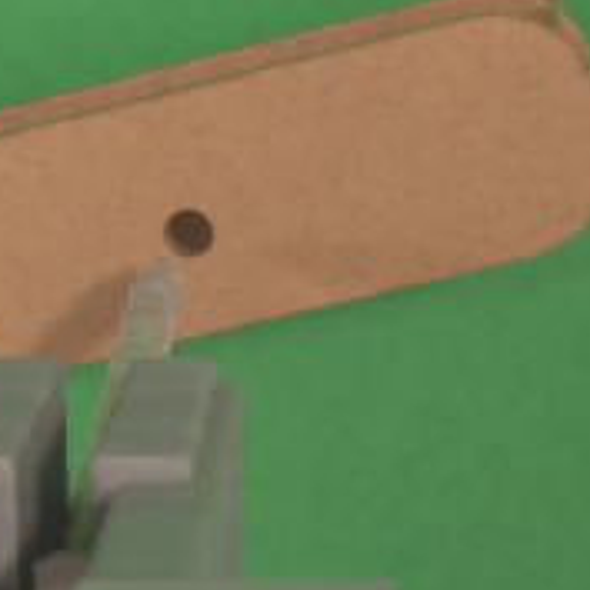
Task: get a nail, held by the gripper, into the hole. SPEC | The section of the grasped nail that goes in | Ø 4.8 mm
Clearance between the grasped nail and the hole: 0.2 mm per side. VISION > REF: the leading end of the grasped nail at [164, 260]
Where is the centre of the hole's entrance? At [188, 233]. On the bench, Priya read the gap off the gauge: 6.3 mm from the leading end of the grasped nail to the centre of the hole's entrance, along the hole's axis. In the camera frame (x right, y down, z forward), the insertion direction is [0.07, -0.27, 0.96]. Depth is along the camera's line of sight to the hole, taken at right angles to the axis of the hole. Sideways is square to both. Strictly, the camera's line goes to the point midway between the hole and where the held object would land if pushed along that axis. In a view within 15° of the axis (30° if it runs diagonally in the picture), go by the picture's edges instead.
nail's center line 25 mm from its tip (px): [139, 356]
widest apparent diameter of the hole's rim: 50 px
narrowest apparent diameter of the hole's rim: 47 px
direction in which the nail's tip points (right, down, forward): [0.00, -0.30, 0.95]
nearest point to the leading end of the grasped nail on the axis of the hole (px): [178, 252]
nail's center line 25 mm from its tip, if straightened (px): [119, 347]
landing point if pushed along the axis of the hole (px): [174, 241]
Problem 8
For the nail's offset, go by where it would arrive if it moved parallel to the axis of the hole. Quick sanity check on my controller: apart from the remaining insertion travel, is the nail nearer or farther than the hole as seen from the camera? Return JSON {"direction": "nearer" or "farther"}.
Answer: {"direction": "farther"}
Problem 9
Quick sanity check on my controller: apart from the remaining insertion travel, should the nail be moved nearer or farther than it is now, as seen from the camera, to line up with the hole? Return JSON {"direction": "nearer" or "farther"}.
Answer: {"direction": "nearer"}
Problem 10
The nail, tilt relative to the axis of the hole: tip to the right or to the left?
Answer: left
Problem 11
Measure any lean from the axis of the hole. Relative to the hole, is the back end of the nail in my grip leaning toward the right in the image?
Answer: Yes
